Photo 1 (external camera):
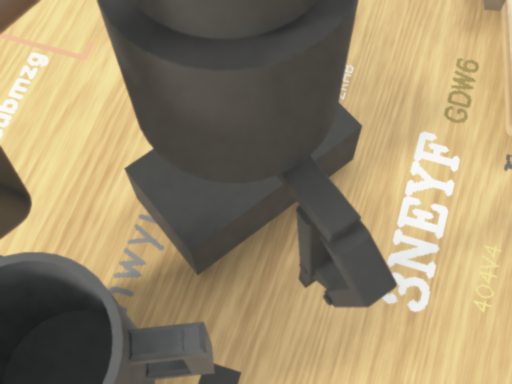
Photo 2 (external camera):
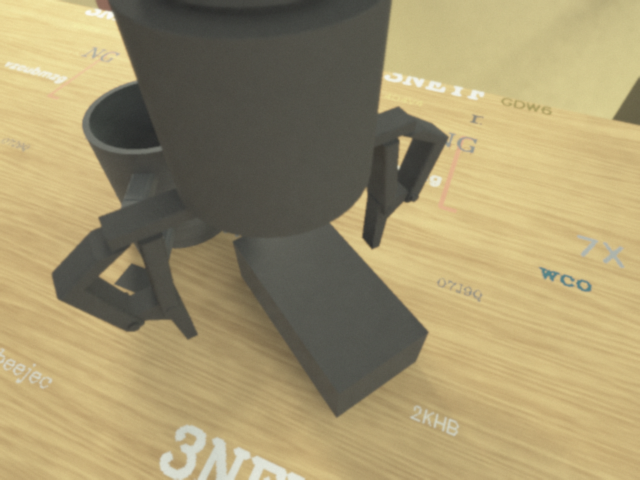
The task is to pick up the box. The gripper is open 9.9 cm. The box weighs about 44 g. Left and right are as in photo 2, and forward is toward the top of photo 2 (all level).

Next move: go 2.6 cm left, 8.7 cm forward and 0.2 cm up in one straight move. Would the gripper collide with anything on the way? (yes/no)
yes
